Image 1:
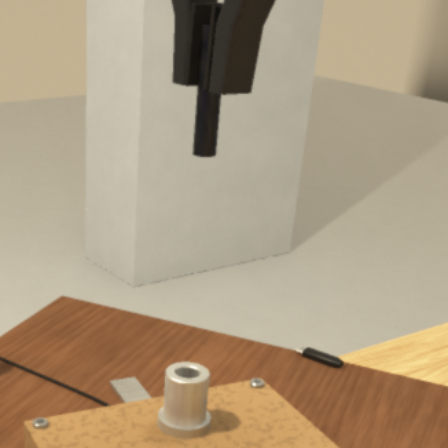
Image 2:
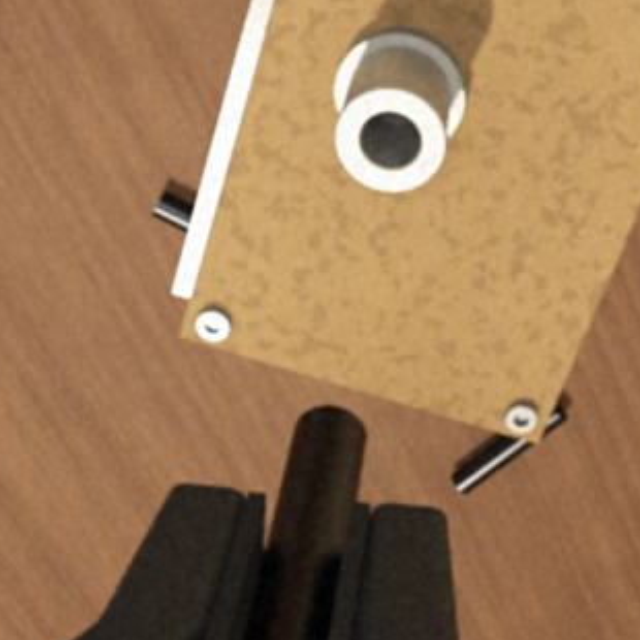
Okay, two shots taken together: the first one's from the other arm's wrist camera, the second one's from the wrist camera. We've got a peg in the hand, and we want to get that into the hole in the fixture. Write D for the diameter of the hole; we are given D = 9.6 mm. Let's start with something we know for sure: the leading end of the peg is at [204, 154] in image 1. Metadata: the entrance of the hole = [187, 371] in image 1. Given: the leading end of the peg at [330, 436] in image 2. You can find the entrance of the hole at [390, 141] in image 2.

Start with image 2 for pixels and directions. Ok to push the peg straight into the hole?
Yes. It's lined up and straight, so push it straight in.
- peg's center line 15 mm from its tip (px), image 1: [207, 108]
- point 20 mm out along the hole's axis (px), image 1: [191, 325]
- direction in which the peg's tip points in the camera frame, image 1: [-0.02, 0.86, 0.50]
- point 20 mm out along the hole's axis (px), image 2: [379, 193]
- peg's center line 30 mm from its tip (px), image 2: [294, 615]
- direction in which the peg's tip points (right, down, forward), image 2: [-0.03, -0.51, 0.86]
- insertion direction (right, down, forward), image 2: [-0.03, -0.51, 0.86]
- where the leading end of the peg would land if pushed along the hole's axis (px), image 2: [390, 142]
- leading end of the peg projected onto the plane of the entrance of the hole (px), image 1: [187, 371]
